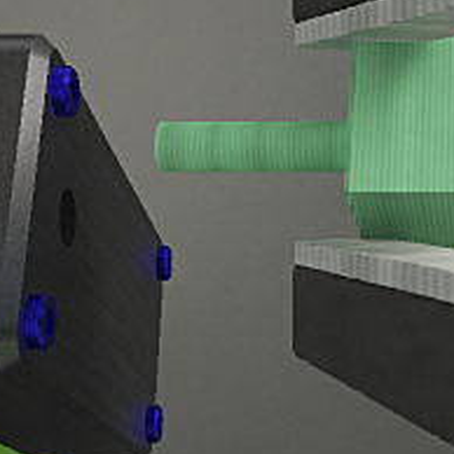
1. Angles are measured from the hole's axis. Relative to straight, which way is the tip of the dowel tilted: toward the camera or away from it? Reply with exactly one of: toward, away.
away

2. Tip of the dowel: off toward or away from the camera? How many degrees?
Away, 8°

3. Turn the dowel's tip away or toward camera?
toward

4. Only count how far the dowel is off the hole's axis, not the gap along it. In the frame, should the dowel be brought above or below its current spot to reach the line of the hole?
Below

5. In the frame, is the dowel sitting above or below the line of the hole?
Above

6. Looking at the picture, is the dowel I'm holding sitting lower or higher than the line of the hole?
higher

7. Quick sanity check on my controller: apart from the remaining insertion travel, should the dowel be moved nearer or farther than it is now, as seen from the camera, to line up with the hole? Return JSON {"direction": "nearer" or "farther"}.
{"direction": "farther"}
